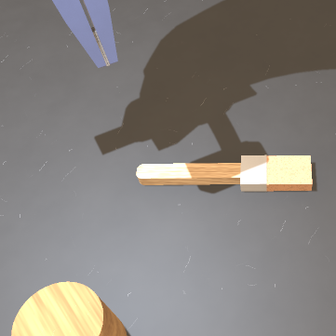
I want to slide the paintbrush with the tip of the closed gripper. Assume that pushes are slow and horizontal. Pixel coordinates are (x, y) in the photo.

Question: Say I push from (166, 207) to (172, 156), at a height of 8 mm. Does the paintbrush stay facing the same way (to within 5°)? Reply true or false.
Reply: false
